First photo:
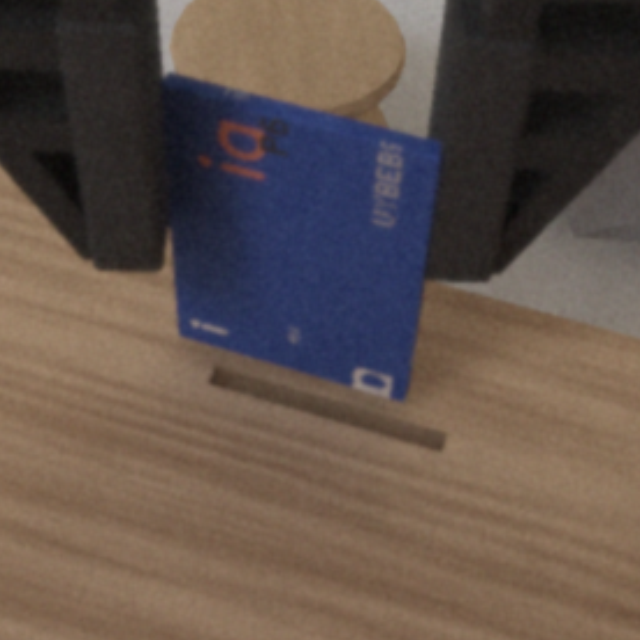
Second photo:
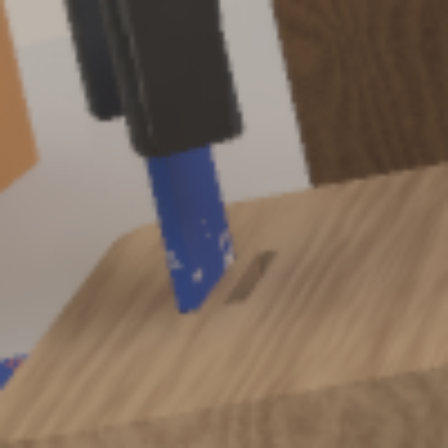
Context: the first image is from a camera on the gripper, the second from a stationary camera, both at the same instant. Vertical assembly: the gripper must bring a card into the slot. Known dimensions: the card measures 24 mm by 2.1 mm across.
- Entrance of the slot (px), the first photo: (326,408)
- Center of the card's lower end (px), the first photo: (293,362)
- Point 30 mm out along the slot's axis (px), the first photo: (341,182)
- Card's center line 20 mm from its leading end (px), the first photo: (297,219)
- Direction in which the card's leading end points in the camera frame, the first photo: [-0.06, 0.63, 0.77]
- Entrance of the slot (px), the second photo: (251,276)
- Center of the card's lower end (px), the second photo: (207,286)
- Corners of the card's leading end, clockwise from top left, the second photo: (216,262), (235,258), (199,310), (179,314)
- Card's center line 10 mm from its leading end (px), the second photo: (187,192)
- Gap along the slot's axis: 0.8 mm
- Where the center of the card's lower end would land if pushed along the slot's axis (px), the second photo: (209,293)
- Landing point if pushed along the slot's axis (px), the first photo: (292,367)
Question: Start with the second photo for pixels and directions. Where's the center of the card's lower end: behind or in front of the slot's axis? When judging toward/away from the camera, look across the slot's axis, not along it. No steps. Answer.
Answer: In front
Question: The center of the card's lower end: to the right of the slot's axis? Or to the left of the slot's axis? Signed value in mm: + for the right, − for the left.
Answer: -4.6
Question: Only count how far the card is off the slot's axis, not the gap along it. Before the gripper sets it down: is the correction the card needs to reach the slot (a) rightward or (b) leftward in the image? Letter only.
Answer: a
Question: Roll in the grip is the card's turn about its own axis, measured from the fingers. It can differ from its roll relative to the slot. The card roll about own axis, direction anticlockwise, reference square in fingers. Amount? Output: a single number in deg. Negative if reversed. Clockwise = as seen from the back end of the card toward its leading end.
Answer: -19
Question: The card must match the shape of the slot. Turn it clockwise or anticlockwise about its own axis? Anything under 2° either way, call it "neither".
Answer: neither
